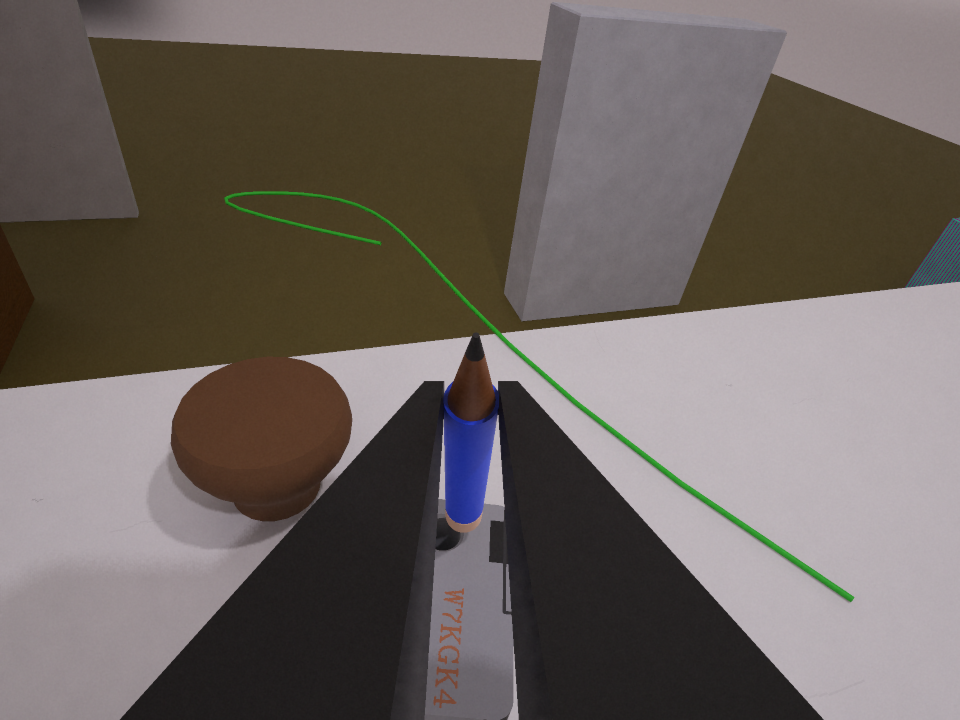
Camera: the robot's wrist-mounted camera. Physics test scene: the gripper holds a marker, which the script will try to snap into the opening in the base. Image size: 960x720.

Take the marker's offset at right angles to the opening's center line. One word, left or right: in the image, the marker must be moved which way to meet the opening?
left
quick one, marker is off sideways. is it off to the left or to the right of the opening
to the right
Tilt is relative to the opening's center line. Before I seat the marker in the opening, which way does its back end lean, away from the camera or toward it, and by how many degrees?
Toward the camera, by 18 degrees.
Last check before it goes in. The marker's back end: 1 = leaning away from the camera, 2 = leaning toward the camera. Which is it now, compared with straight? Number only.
2
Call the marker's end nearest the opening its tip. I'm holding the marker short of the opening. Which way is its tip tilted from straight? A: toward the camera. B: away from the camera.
B
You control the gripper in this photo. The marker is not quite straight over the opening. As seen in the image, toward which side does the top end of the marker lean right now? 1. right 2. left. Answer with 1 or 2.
2
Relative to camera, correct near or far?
Near
